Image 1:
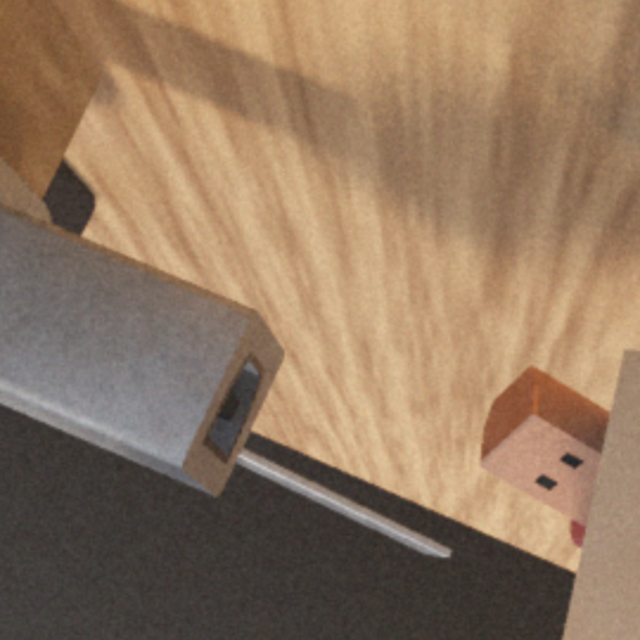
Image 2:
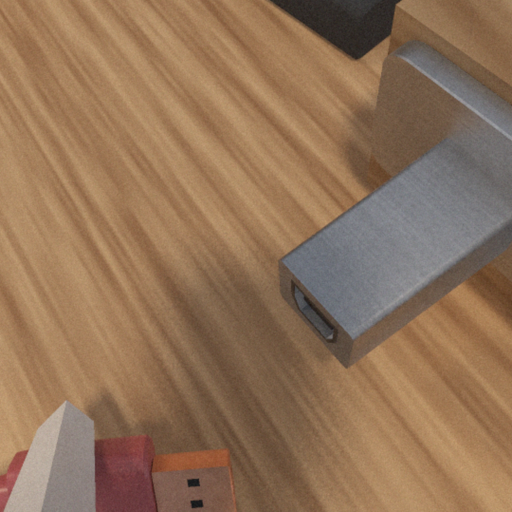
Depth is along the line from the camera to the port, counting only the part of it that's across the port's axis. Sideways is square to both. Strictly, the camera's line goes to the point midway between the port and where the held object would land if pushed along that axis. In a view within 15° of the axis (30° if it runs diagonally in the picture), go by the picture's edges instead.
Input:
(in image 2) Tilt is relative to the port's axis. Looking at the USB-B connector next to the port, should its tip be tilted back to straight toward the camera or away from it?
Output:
Its tip should be tilted back away from the camera.
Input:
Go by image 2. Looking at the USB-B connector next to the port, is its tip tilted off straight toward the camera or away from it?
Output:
Its tip is tilted off toward the camera.
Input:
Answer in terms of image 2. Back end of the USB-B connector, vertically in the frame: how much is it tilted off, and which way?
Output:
30°, up
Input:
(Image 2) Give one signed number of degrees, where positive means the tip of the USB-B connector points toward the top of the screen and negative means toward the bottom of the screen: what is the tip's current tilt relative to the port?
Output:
-30
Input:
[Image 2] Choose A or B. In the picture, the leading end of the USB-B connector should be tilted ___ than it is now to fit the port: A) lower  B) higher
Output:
B
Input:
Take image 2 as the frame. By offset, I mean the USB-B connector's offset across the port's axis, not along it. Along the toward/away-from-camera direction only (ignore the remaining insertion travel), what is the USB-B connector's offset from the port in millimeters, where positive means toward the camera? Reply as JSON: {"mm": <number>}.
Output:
{"mm": -5}
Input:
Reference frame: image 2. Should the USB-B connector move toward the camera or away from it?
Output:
toward
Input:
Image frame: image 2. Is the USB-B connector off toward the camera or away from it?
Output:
away
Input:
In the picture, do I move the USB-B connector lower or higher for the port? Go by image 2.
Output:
Move it higher in the picture.
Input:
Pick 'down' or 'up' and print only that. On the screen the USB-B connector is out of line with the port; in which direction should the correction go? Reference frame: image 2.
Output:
up
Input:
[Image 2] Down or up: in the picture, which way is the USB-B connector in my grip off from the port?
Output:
down
